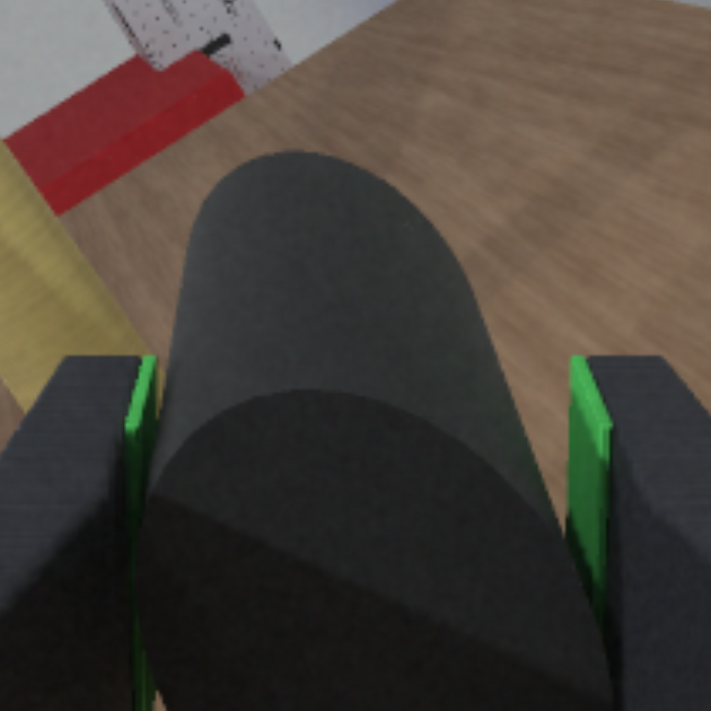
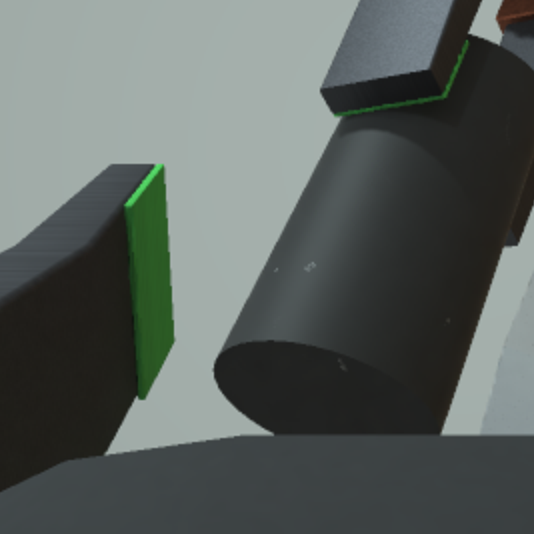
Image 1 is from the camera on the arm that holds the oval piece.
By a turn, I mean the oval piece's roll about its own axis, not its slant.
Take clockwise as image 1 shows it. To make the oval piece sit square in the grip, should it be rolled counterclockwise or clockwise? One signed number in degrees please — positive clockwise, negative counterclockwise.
30.9
